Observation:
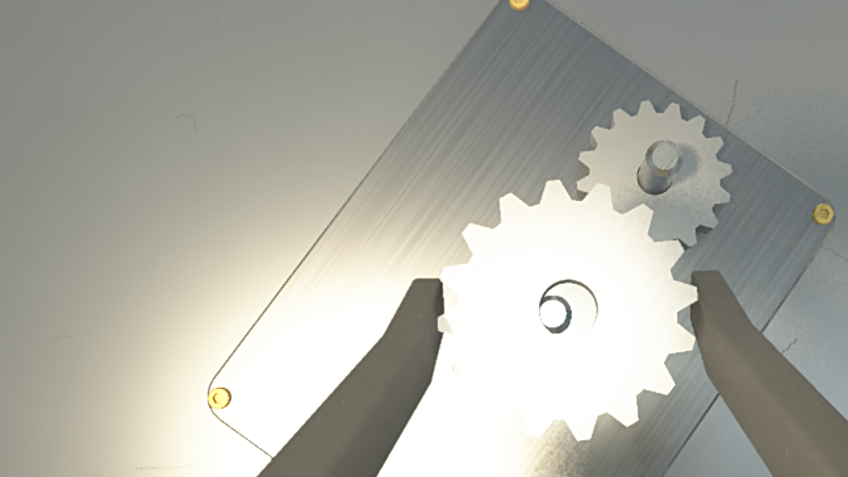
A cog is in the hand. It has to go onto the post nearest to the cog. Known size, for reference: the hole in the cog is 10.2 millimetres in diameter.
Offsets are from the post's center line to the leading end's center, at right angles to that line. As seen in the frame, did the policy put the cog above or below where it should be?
Below
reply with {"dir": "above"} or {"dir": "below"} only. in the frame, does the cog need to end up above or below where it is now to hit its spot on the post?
{"dir": "above"}
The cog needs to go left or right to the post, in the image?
Left
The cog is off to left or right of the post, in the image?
Right
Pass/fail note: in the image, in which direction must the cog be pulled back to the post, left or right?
Left
